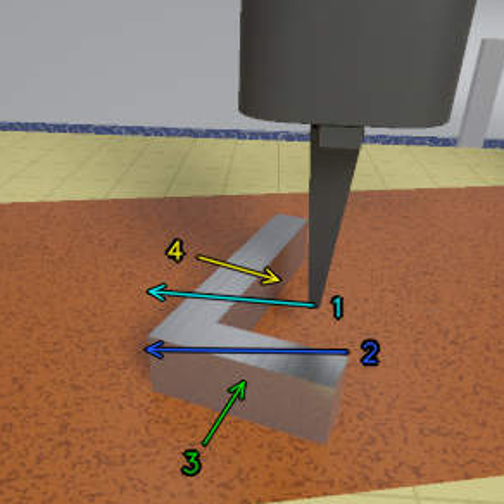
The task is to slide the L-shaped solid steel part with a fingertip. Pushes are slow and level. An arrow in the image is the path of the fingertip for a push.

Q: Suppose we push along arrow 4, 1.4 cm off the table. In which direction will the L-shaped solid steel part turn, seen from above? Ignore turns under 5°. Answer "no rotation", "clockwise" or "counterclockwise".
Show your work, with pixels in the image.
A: The push goes from (198, 257) to (277, 279).
In the image, it goes mostly right.
The center of mass is at (249, 310). Projected to the push's height, it's at (249, 305).
The push's line passes above the center of mass.
Pushing right, above the center of mass, turns it clockwise.
Answer: clockwise
